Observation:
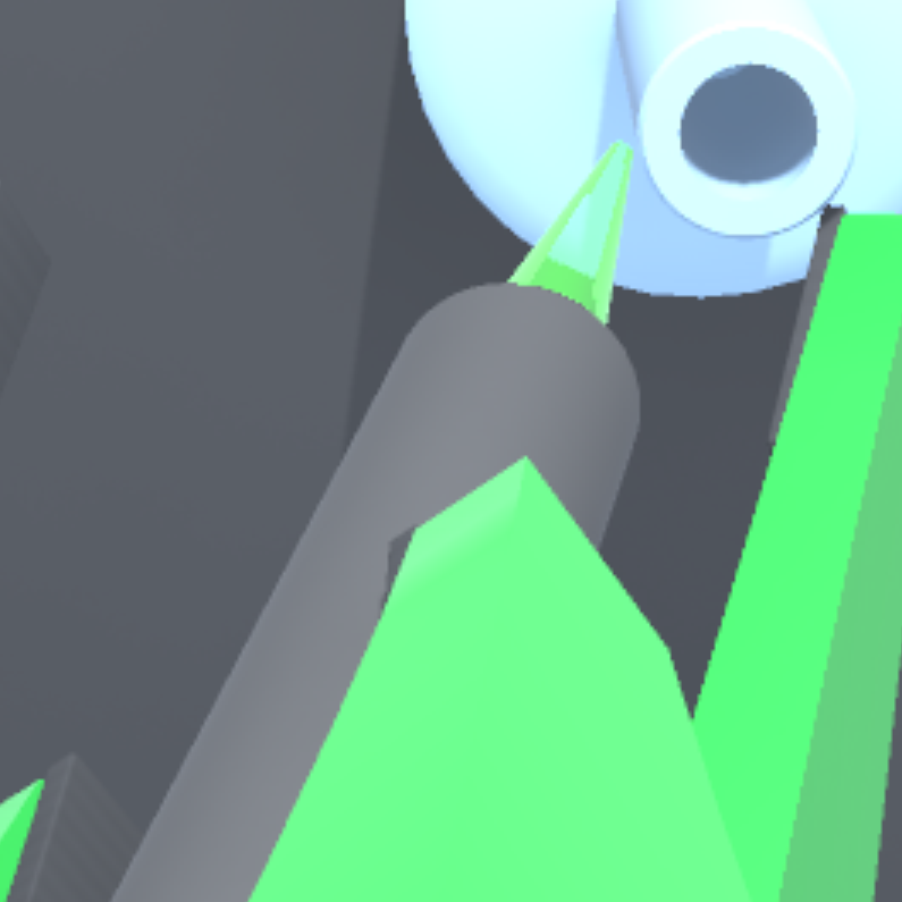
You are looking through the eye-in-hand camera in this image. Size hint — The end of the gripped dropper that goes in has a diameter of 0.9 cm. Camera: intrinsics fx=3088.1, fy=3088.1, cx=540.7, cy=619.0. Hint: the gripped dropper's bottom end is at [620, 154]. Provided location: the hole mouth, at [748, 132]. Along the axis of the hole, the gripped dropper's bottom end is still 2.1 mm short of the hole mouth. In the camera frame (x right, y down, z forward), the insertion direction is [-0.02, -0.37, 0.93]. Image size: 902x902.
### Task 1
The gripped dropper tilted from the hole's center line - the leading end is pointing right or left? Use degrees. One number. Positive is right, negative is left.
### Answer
10.3
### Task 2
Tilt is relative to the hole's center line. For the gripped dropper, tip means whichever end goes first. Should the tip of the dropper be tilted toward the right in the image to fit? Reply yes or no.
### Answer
no
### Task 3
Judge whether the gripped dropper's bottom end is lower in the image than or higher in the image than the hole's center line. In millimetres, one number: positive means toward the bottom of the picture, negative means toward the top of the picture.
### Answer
1.0
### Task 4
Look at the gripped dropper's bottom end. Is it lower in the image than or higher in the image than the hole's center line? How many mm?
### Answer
lower, 1.0 mm
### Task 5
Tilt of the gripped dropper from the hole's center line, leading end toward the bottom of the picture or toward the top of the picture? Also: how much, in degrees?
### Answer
up, 6.4°
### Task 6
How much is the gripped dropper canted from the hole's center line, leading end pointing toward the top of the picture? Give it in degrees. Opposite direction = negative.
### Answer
6.4
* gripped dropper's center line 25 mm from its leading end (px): [565, 283]
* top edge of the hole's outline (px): [750, 63]
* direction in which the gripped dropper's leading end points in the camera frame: [0.16, -0.46, 0.87]
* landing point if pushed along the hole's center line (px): [619, 147]
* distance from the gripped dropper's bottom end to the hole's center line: 9.3 mm
